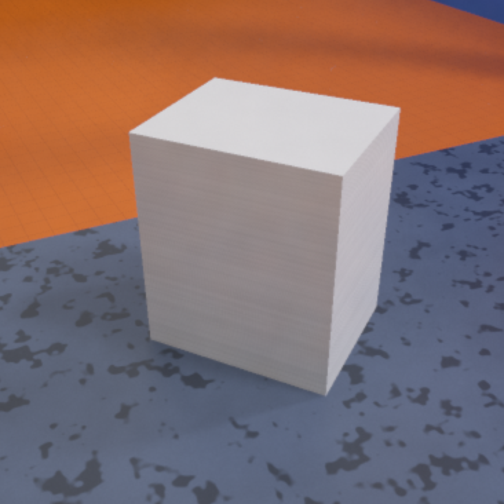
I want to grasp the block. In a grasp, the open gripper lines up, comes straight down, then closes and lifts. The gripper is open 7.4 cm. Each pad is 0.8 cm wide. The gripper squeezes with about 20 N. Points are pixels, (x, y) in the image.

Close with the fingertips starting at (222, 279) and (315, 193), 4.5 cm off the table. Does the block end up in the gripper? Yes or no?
Yes
